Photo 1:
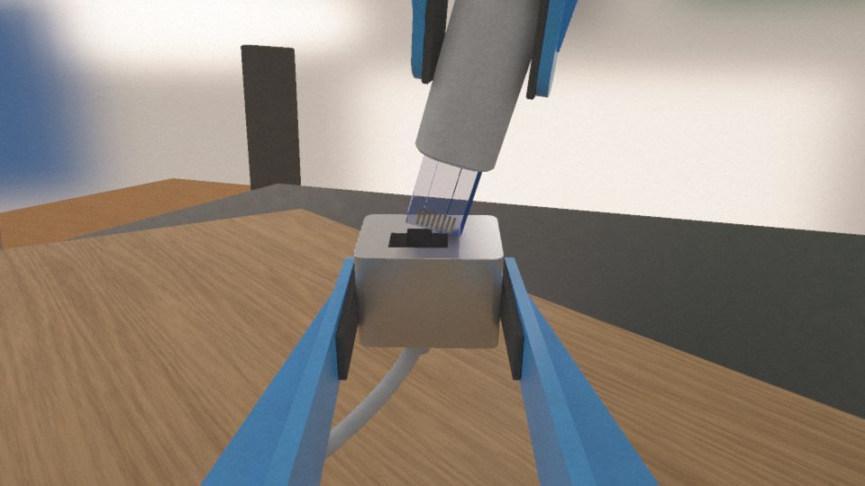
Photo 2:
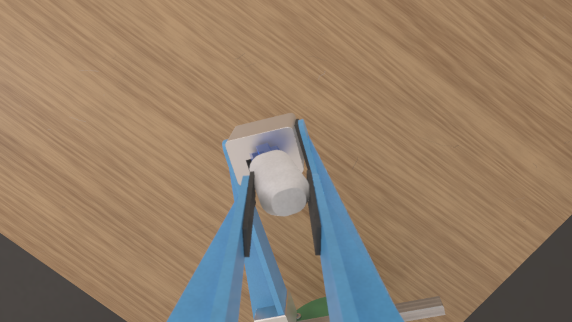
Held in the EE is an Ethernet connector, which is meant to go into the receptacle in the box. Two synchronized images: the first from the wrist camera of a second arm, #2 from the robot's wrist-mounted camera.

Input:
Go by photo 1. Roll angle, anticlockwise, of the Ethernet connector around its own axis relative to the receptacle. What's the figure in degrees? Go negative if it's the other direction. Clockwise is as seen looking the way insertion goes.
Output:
-1

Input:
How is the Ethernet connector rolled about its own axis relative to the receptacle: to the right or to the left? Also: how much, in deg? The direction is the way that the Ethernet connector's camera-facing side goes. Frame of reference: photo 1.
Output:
1° left

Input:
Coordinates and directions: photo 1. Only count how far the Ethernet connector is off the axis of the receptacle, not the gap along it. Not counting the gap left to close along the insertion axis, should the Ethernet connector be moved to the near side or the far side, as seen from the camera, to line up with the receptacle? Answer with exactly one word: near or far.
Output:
near

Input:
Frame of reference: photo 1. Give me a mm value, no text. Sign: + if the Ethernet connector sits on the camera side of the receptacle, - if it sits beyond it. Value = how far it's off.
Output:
-3.6

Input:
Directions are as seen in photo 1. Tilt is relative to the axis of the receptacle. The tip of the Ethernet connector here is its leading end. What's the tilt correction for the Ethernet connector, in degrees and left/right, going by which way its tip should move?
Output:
16° right

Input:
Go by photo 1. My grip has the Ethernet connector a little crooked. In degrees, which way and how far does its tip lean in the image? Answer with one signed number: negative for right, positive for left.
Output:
16°

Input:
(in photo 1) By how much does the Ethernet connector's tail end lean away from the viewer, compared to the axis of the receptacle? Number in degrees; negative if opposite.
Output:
1

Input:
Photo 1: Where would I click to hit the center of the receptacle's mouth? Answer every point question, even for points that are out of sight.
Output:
[418, 240]

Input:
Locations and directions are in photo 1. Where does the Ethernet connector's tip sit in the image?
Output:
[433, 224]

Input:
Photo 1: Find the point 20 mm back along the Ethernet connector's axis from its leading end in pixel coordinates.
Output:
[461, 133]

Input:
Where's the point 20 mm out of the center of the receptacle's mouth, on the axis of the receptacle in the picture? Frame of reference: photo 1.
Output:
[417, 144]

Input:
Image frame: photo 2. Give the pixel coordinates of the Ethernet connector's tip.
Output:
[265, 156]

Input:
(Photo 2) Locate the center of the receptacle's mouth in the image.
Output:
[261, 164]

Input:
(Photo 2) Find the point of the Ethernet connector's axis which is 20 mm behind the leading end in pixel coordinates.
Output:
[273, 171]

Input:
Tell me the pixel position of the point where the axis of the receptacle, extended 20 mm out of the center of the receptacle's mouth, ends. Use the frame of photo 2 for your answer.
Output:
[255, 185]

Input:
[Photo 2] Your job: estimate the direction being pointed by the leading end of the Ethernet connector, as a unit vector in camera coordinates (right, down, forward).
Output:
[-0.19, -0.29, 0.94]

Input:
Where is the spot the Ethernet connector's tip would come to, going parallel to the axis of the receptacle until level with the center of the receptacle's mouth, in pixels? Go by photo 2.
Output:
[265, 155]

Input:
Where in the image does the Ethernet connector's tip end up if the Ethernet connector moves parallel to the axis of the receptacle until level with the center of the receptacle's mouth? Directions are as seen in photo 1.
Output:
[433, 232]
